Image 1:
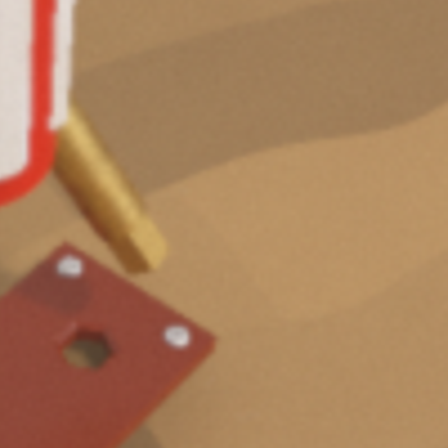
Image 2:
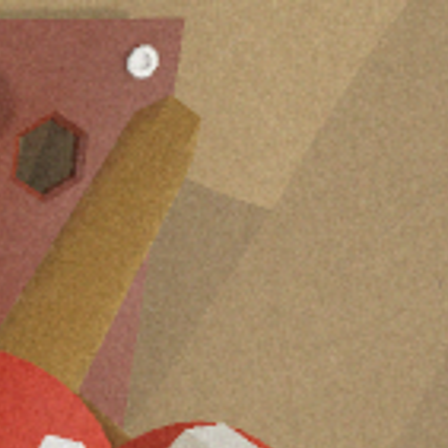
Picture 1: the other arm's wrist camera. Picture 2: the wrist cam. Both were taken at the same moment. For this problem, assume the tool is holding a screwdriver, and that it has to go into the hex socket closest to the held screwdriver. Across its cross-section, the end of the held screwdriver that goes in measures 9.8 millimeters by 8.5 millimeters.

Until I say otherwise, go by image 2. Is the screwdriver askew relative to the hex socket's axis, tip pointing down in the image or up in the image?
Up
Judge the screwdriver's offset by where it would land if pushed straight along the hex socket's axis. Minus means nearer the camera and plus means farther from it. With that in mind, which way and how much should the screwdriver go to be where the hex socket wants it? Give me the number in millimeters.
-7.2 mm
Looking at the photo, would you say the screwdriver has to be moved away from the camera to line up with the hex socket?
No
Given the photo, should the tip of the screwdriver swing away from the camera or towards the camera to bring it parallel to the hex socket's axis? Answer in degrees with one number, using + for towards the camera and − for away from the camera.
23
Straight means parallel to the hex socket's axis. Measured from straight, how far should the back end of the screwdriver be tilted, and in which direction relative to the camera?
23°, away from the camera
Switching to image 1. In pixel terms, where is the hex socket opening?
(86, 345)
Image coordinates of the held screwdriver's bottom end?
(146, 257)
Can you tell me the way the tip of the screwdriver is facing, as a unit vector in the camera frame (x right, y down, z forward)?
[0.46, 0.55, 0.69]
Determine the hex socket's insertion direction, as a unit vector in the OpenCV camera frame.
[-0.05, 0.57, 0.82]
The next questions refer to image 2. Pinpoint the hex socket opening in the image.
(49, 157)
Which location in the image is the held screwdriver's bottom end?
(164, 133)
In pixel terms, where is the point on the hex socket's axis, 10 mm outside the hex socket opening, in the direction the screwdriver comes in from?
(66, 162)
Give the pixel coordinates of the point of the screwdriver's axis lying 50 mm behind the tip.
(71, 299)
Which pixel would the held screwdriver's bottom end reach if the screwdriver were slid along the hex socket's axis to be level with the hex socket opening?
(106, 125)
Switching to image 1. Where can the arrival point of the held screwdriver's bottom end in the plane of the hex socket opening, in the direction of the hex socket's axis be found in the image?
(134, 354)
